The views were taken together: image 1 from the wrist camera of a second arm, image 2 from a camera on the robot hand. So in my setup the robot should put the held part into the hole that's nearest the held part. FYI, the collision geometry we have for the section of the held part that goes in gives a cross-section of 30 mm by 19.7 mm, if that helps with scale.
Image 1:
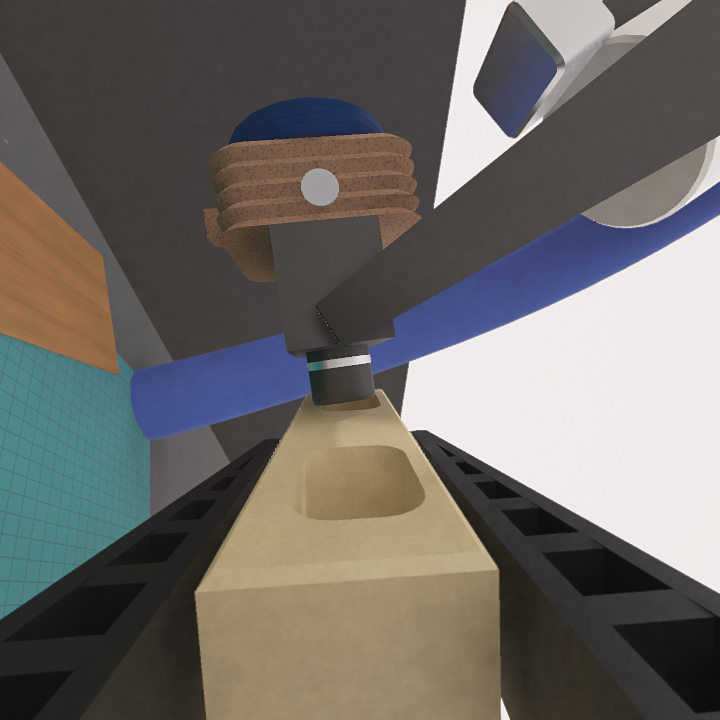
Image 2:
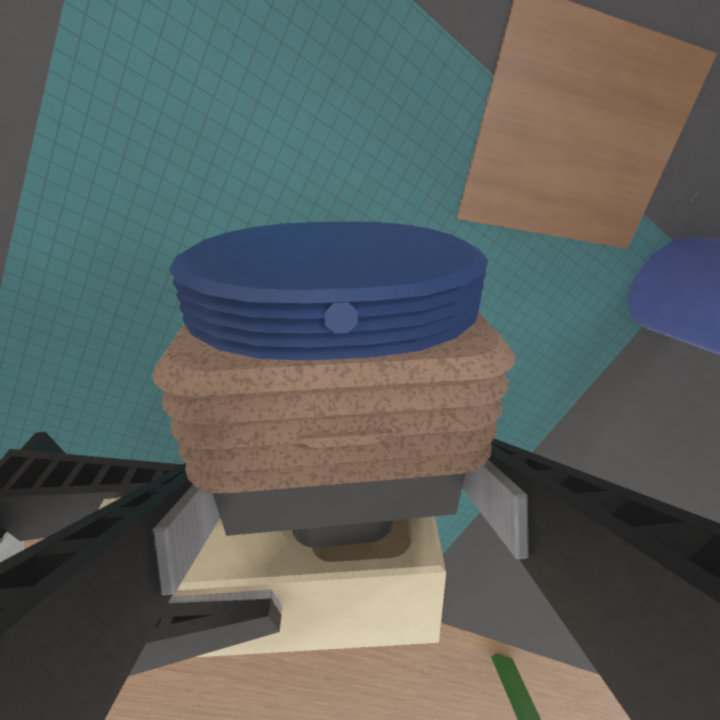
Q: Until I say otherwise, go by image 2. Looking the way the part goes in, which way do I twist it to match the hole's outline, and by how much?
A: Clockwise, 5°
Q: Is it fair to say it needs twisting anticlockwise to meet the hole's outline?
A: No
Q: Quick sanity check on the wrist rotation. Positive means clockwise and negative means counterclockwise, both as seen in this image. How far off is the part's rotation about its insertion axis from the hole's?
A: -5°
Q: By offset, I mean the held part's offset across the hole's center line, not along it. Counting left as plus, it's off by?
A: 5.0 mm
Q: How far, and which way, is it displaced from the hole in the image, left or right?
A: 5.0 mm left
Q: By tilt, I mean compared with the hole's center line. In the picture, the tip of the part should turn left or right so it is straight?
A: right
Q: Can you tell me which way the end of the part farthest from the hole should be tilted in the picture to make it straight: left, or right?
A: Left
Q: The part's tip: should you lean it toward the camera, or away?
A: away
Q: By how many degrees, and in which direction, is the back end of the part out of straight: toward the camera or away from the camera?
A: 4°, away from the camera
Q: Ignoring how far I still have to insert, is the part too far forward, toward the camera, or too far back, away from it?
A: It's too far back.
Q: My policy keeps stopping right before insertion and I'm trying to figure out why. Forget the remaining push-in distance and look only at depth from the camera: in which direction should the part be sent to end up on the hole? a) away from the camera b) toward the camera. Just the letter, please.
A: b
